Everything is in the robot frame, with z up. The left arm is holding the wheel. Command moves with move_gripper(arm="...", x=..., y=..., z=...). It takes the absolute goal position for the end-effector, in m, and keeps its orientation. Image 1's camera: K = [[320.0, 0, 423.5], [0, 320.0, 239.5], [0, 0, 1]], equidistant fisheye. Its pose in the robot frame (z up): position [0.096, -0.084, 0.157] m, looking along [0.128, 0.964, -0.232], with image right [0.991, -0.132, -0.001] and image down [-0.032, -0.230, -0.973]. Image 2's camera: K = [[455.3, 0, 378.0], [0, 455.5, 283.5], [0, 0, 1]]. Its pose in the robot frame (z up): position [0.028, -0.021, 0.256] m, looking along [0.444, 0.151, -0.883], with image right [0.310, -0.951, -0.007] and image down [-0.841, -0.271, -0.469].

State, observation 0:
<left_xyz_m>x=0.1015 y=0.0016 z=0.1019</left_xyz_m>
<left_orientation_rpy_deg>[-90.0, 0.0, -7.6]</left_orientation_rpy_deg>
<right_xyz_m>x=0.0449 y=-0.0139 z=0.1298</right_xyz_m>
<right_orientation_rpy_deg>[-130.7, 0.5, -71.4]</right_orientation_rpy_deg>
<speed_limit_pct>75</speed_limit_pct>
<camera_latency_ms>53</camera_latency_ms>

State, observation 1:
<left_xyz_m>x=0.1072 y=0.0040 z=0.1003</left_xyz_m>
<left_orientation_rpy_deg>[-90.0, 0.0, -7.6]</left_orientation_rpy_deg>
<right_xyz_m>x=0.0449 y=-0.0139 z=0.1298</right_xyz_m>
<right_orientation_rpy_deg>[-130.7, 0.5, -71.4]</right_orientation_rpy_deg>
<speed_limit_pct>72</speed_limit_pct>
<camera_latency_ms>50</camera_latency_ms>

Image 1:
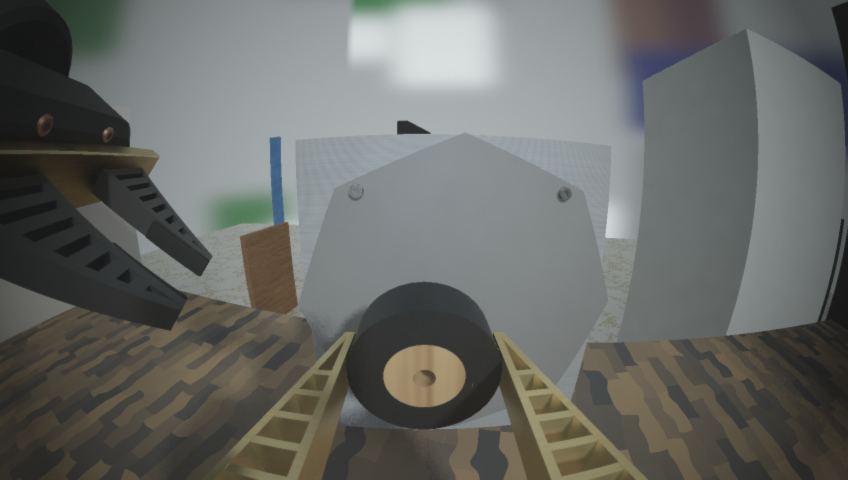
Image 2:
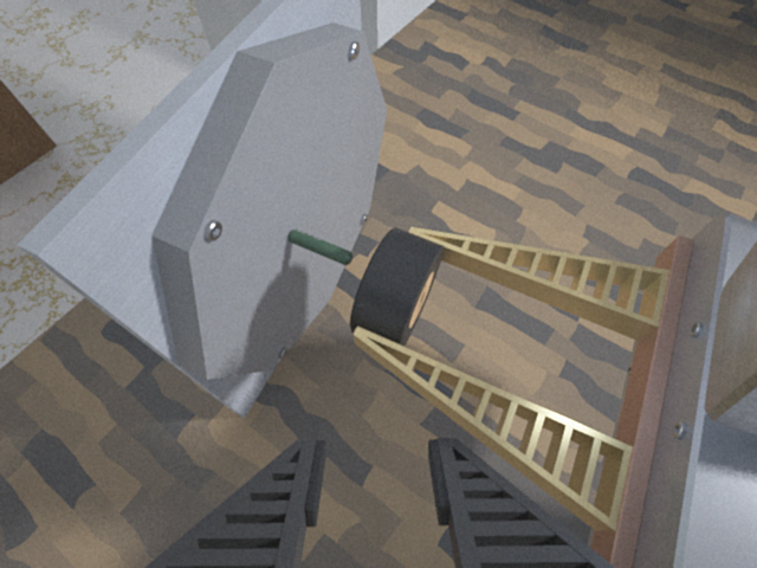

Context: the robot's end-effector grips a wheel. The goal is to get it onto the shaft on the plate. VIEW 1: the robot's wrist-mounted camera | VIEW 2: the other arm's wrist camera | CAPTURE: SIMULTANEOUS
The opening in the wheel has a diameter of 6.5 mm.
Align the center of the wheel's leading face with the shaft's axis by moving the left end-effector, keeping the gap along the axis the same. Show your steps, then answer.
Now at x=0.1072 y=0.0040 z=0.1003
Move by x=0.0025 y=-0.0003 z=0.0037
x: 0.1072 + 0.0025 = 0.1097
y: 0.0040 - 0.0003 = 0.0037
z: 0.1003 + 0.0037 = 0.1040
=> move_gripper(arm="left", x=0.1097, y=0.0037, z=0.1040)
